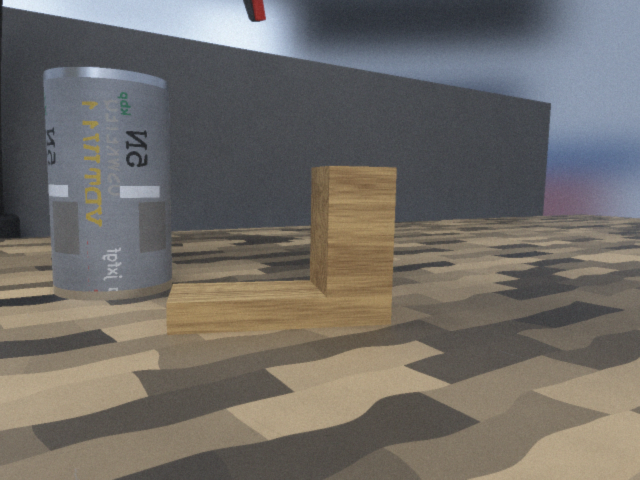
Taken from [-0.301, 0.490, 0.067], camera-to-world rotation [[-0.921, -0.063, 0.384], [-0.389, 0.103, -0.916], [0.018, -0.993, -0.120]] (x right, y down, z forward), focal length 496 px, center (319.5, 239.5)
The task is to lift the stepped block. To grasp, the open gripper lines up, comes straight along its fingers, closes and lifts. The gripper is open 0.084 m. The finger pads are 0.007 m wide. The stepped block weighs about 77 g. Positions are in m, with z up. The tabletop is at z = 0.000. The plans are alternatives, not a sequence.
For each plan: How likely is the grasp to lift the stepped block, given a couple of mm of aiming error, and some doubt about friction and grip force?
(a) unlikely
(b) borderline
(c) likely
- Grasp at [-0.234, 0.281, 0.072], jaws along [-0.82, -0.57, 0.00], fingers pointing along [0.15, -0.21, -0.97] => a
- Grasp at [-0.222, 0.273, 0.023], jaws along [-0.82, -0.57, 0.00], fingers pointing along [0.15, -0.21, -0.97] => c
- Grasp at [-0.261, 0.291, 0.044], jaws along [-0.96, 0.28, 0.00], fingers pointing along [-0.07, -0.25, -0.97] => a
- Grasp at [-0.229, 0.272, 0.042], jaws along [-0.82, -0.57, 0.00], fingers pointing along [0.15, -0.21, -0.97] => c
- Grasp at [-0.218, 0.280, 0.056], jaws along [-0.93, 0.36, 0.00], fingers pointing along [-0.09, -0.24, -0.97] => a
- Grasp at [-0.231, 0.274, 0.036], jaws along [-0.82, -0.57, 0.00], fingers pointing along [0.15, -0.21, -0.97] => c
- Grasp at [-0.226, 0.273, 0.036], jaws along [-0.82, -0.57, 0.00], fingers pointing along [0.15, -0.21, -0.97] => c
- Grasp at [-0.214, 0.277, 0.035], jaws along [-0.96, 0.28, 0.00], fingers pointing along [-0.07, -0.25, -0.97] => a
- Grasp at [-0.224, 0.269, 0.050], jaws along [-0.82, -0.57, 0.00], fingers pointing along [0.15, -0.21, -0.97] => c
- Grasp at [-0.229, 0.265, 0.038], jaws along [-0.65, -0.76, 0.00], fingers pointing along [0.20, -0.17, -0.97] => c
